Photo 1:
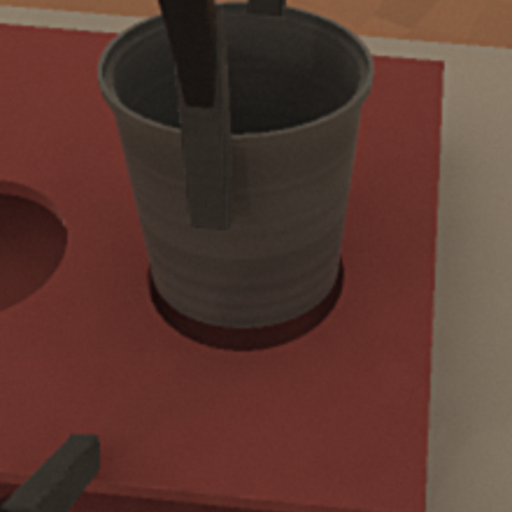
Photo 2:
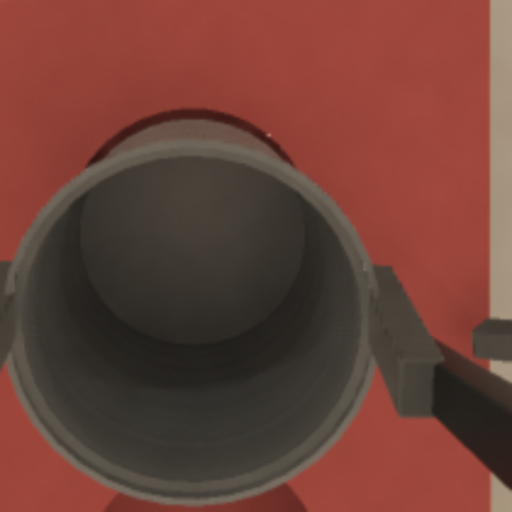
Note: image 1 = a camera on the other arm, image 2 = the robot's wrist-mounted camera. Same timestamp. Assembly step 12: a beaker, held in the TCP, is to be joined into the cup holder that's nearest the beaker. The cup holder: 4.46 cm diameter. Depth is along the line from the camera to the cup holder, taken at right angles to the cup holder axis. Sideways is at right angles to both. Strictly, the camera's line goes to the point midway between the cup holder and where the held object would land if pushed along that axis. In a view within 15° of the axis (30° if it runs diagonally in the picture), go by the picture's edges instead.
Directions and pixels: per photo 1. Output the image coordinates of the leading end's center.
(245, 263)
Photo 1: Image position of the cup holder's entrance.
(246, 272)
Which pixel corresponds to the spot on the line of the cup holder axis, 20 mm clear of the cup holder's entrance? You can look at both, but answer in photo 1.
(242, 209)
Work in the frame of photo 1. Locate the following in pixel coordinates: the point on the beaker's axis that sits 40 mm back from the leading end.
(238, 106)
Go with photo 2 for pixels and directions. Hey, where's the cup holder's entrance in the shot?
(190, 231)
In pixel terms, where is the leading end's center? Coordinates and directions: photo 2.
(192, 235)
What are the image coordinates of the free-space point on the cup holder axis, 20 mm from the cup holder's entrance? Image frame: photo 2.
(206, 259)
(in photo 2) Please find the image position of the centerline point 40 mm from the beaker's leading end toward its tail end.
(191, 306)
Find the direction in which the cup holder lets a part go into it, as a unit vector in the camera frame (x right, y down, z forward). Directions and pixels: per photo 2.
[-0.13, -0.14, 0.98]
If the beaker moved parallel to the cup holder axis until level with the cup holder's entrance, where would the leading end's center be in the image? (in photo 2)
(190, 231)
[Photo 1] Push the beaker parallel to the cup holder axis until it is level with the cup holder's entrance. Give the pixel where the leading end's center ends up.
(246, 272)
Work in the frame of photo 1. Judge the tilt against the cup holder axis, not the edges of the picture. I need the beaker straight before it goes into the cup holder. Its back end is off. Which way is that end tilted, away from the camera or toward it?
Away from the camera.
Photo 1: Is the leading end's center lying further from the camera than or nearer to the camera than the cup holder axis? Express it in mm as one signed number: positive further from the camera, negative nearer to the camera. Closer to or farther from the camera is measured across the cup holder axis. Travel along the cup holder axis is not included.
0
